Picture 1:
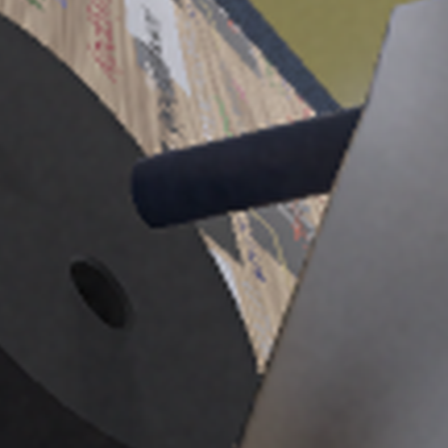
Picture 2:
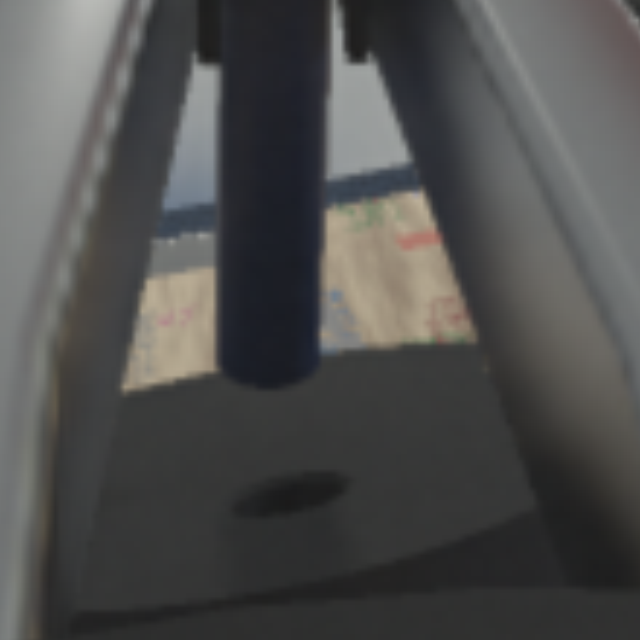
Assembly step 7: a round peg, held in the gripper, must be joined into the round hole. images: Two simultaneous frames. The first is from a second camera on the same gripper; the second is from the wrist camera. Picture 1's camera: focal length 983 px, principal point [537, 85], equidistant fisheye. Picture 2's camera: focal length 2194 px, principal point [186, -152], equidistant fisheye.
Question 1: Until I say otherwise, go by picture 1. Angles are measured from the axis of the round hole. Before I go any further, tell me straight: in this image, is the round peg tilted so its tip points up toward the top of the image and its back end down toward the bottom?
Yes
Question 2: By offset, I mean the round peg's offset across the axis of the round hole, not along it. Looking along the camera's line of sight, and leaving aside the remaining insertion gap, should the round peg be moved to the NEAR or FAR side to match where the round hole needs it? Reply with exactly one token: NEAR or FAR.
NEAR
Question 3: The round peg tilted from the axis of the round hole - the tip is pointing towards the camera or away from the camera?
away
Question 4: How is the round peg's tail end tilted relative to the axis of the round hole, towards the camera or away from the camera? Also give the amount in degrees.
towards, 16°
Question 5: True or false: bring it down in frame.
True
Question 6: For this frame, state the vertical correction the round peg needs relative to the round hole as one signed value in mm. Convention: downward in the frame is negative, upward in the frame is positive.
-6 mm
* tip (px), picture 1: [151, 192]
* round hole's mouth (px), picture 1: [102, 291]
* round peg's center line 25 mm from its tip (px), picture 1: [313, 156]
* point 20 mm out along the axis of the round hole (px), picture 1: [218, 202]
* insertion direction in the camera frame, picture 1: [-0.81, 0.59, -0.04]
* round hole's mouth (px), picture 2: [286, 493]
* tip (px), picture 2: [267, 357]
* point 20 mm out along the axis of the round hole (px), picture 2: [245, 280]
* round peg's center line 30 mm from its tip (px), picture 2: [273, 82]
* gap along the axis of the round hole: 10 mm
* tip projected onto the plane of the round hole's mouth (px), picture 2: [285, 454]
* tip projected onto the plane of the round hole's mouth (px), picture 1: [101, 232]
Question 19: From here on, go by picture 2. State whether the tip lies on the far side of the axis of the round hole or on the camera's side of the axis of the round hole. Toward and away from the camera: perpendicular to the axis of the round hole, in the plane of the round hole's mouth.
far side
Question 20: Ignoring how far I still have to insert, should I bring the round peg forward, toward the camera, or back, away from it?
I should bring it forward.
